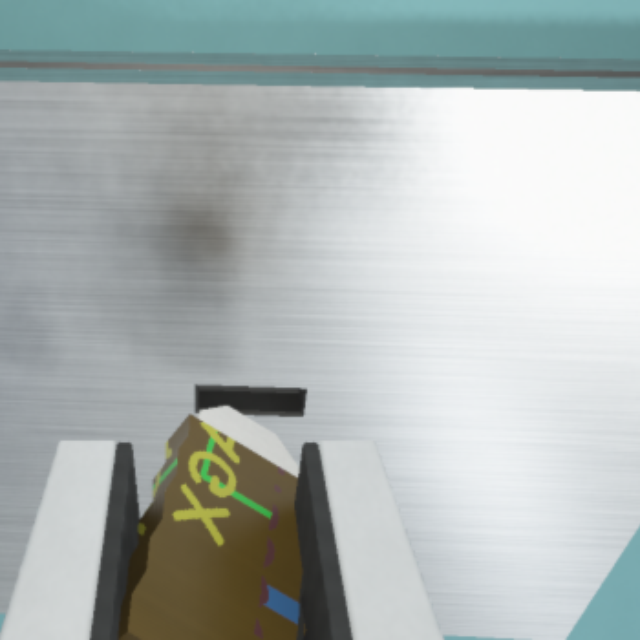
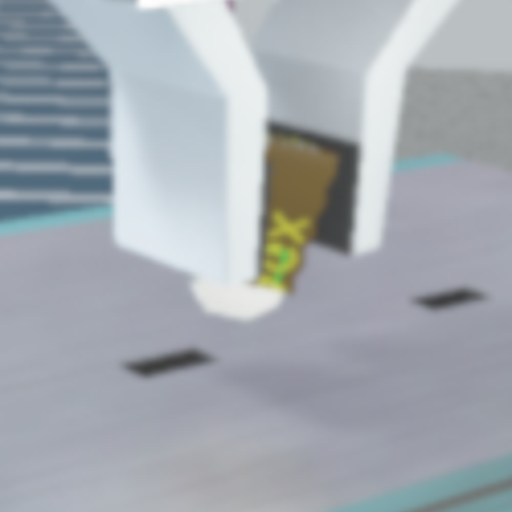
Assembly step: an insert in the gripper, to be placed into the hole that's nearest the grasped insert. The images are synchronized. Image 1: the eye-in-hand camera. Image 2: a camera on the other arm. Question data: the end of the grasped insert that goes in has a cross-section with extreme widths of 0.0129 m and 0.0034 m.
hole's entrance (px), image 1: (250, 401)
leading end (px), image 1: (247, 424)
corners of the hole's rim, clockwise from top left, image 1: (198, 386), (303, 390), (300, 415), (198, 411)
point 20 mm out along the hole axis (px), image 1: (253, 548)
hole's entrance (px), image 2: (169, 362)
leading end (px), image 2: (226, 313)
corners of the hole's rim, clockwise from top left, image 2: (121, 365), (194, 349), (217, 359), (144, 376)
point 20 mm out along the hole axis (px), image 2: (182, 239)
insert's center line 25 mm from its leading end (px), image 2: (279, 152)
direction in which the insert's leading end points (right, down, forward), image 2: [-0.24, 0.92, 0.31]
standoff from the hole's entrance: 11 mm
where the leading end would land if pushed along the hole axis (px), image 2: (218, 383)
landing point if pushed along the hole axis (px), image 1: (246, 351)
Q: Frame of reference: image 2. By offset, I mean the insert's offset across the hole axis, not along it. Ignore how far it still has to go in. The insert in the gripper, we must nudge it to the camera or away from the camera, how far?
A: Away from the camera, 6 mm.
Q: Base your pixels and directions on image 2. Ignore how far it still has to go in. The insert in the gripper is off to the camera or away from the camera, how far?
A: To the camera, 6 mm.
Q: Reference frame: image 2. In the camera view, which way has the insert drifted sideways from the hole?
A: To the right
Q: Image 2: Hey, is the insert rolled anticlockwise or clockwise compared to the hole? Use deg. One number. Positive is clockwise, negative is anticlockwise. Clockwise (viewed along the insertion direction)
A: 28
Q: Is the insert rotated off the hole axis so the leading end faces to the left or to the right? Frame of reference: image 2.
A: left
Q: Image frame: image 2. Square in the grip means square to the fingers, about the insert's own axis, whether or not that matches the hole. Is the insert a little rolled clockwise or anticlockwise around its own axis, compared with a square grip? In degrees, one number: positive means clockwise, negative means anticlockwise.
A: 29
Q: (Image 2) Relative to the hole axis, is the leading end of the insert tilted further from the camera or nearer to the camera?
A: nearer
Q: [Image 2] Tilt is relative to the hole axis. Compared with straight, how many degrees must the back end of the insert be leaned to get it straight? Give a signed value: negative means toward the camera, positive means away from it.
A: -4°
